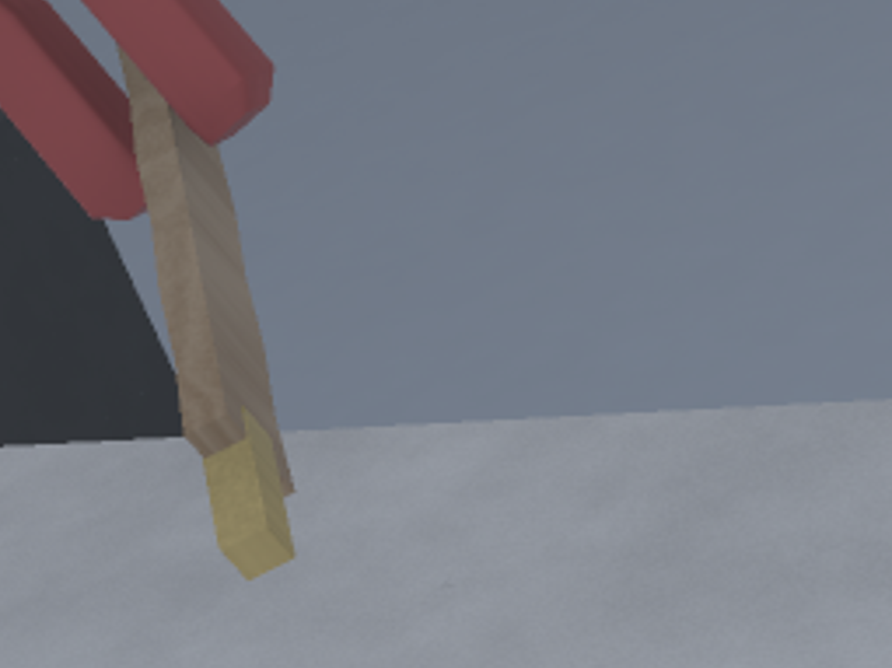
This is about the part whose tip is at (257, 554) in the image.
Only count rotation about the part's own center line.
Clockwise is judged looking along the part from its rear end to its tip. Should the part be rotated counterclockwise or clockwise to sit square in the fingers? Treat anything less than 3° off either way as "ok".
clockwise
